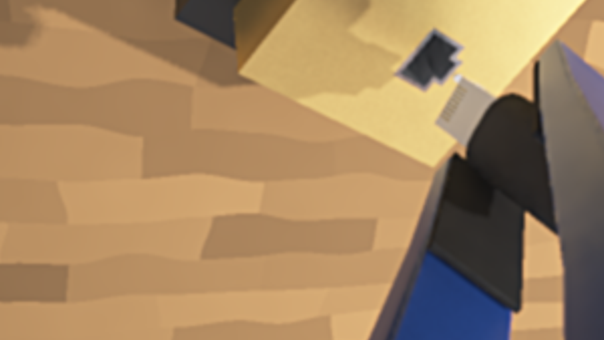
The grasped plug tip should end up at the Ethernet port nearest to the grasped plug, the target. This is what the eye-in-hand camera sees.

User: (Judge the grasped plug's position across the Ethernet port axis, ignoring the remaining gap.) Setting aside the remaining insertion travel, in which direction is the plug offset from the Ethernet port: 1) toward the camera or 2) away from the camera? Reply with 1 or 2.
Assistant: 2

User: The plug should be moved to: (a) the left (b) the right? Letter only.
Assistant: a

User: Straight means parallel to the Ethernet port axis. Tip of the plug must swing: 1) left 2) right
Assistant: 2

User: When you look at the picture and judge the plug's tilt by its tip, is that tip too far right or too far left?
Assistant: The tip is too far left.

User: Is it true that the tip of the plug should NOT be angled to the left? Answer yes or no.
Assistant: yes
